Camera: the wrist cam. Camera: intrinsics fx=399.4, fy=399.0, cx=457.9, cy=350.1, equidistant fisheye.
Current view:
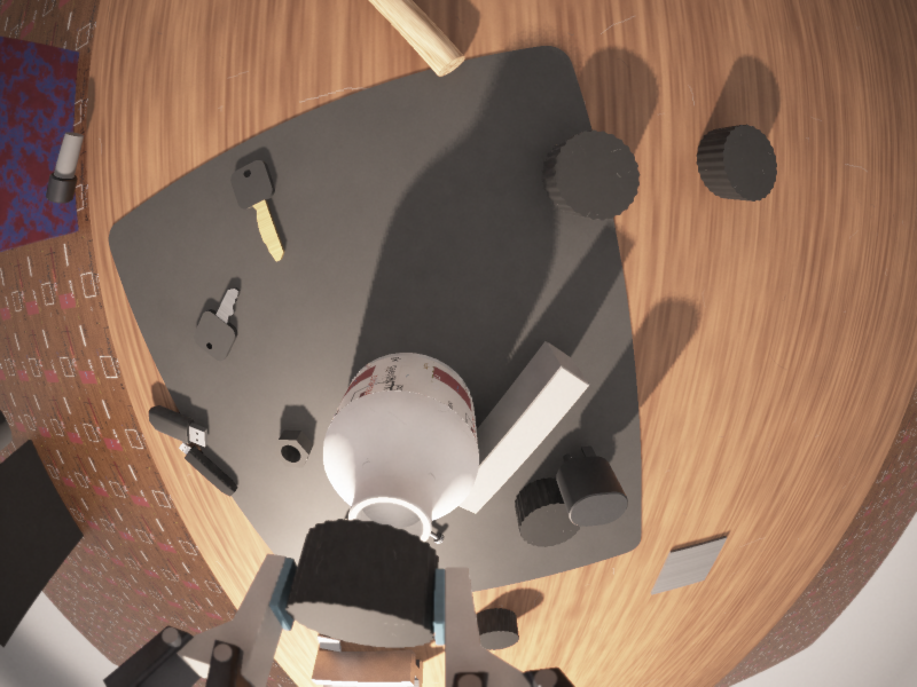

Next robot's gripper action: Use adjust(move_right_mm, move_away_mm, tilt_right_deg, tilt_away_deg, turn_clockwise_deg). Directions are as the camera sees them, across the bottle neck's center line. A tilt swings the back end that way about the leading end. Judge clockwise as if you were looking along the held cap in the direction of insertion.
adjust(4.0, 17.1, 0, -13, 0)
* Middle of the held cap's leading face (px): (371, 553)
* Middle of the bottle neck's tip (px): (389, 526)
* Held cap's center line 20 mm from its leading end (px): (360, 618)
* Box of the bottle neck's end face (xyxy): [349, 497, 429, 551]
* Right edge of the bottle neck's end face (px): (429, 533)
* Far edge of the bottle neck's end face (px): (384, 550)

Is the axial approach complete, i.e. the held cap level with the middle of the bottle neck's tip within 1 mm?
No
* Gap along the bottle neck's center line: 28 mm
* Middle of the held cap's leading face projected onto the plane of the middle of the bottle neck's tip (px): (383, 491)
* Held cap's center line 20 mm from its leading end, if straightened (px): (361, 612)
